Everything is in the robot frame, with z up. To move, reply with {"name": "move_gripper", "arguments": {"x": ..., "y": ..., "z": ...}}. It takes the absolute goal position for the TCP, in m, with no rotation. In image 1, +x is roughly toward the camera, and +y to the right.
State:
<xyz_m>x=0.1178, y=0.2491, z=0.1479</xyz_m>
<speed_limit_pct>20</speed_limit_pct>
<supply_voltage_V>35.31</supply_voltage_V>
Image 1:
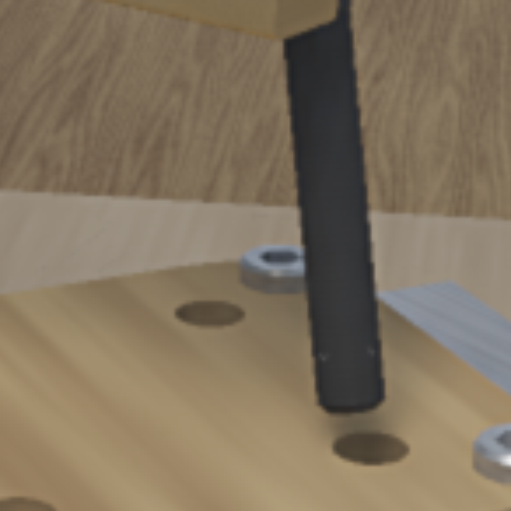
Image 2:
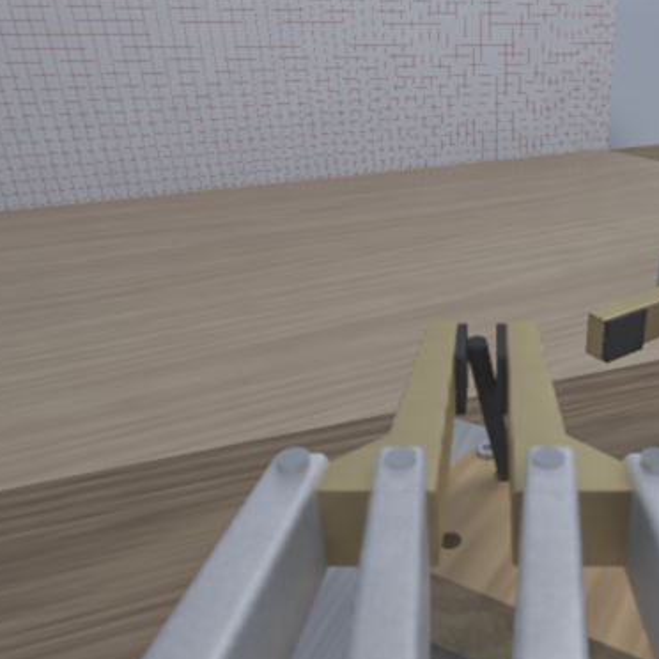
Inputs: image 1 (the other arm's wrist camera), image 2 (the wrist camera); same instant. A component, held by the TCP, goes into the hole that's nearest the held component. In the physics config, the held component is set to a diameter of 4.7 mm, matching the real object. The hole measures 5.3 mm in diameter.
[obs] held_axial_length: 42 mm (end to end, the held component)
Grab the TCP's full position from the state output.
x=0.1178, y=0.2491, z=0.1479
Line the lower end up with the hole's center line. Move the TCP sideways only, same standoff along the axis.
{"name": "move_gripper", "arguments": {"x": 0.1180, "y": 0.2505, "z": 0.1479}}
